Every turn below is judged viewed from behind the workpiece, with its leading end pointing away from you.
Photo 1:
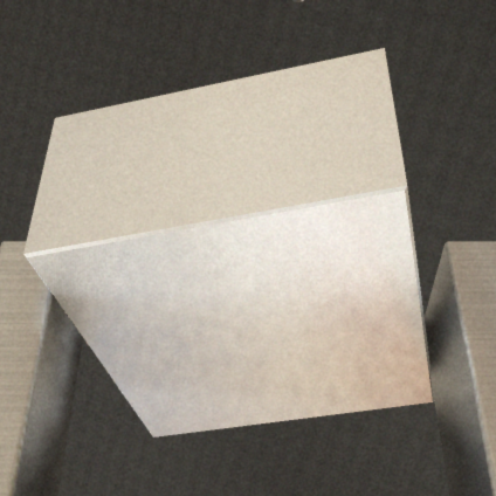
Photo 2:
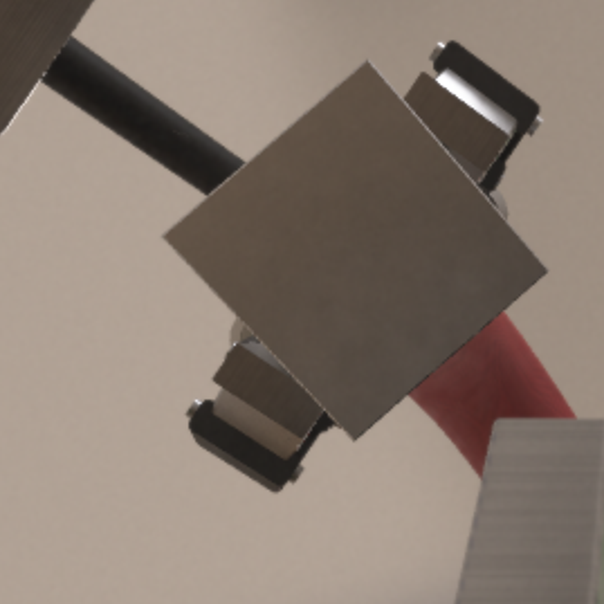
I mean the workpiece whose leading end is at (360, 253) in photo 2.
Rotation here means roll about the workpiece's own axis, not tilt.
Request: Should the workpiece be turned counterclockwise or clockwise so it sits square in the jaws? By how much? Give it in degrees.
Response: 14° clockwise
